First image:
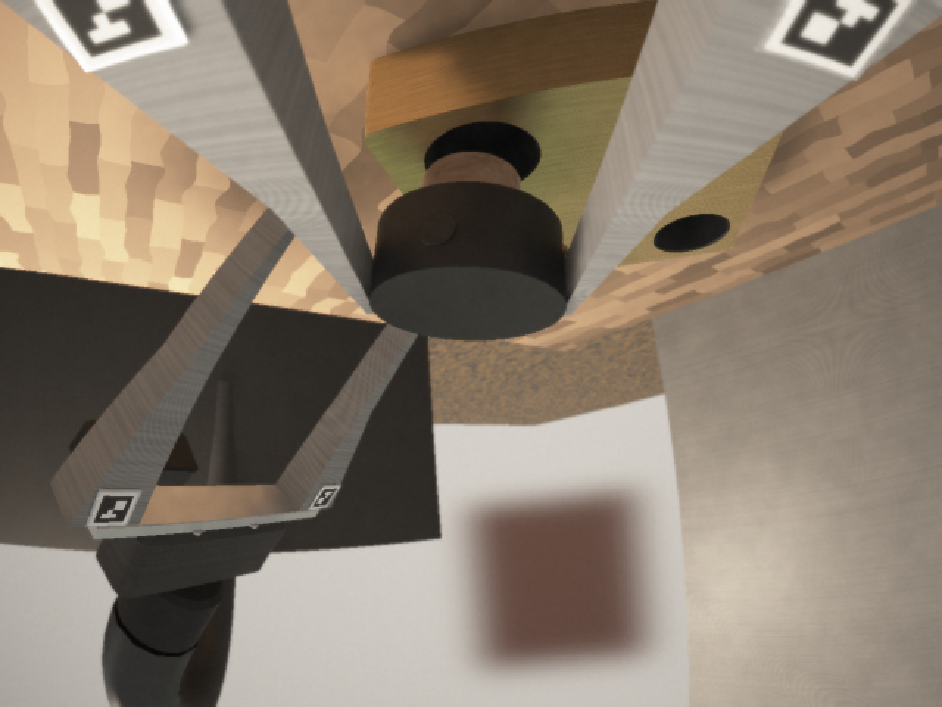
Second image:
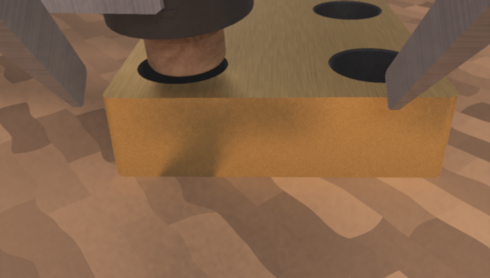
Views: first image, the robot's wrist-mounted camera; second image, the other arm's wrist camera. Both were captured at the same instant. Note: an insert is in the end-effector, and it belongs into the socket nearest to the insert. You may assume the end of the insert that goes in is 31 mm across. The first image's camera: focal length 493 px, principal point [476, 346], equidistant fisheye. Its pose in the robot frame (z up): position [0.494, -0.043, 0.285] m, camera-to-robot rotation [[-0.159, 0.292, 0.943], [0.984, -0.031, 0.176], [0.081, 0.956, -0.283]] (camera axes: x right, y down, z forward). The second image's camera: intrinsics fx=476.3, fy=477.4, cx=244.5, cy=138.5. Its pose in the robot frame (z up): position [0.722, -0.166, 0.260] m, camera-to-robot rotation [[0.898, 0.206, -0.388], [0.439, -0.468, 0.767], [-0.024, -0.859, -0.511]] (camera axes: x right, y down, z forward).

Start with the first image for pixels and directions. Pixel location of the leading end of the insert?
[472, 180]
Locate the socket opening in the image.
[482, 160]
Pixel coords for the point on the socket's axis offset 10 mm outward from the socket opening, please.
[485, 185]
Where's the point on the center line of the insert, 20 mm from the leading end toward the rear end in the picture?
[470, 233]
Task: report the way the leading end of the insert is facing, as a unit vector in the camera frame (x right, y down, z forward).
[0.02, -0.95, 0.30]
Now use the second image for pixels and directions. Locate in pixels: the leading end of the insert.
[187, 58]
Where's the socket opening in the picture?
[183, 65]
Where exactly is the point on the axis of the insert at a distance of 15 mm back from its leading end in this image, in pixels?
[182, 22]
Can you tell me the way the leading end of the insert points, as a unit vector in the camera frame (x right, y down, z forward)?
[0.07, 0.80, 0.59]
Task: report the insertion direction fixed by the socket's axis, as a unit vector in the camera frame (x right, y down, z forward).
[0.02, 0.86, 0.51]
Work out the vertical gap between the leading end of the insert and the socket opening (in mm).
4.9
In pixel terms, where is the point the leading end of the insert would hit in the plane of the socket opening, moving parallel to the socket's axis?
[188, 69]
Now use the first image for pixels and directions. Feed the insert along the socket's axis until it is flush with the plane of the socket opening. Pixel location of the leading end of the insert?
[470, 168]
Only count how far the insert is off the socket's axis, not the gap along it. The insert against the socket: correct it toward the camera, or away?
toward the camera
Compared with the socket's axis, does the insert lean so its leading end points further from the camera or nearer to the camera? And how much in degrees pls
1° further
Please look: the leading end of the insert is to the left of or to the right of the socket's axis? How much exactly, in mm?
4.1 mm left
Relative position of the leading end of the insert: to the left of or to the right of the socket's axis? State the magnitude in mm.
4.1 mm left
